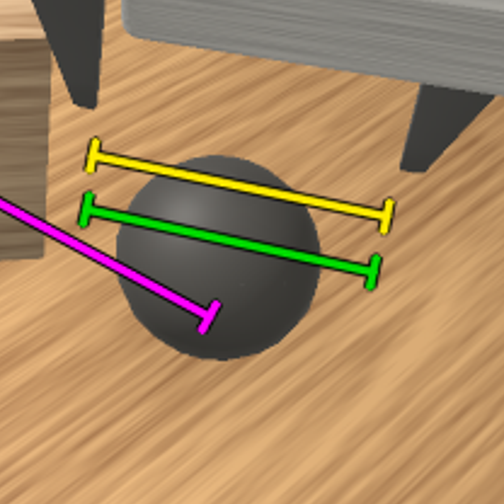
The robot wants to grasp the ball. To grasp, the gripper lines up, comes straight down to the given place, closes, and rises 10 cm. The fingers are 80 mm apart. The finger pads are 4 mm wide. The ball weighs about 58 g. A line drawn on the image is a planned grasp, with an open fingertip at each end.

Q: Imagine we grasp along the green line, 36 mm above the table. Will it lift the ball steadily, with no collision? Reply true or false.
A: true
